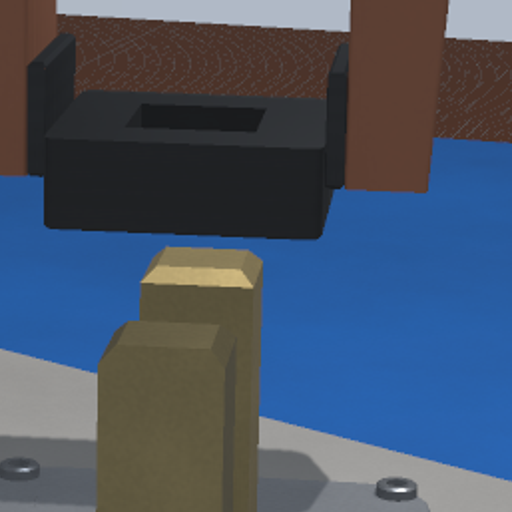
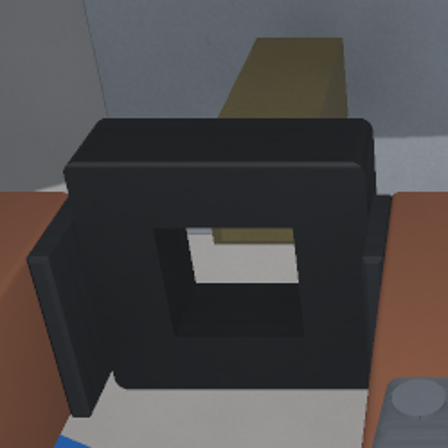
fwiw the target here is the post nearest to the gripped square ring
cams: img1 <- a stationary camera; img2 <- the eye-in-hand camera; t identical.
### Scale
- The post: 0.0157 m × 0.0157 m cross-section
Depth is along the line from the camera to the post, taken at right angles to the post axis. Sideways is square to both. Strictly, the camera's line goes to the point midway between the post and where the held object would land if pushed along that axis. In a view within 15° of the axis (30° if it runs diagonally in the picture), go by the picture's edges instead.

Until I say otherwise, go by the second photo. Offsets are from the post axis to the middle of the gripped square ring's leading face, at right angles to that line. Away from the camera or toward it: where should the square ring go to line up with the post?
Away from it
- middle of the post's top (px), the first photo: (168, 334)
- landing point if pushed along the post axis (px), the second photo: (270, 174)
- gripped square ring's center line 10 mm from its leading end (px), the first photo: (197, 127)
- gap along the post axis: 15.5 mm
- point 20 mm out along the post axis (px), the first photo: (171, 178)

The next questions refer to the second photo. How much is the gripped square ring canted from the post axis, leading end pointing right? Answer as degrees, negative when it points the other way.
0
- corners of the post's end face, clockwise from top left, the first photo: (128, 320), (219, 324), (210, 349), (116, 344)
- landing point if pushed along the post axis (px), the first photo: (193, 323)
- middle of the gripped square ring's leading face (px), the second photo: (249, 233)
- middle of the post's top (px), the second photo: (257, 208)
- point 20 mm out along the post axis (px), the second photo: (228, 289)
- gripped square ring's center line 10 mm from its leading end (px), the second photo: (233, 278)
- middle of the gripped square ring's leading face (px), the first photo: (195, 205)
